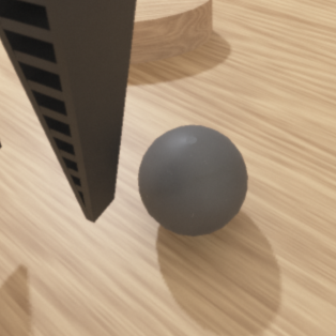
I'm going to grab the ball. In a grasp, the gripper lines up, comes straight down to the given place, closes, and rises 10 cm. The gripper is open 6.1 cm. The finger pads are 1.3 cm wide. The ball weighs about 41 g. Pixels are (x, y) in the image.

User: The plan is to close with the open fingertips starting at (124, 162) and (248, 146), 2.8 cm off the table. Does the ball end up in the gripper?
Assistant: Yes
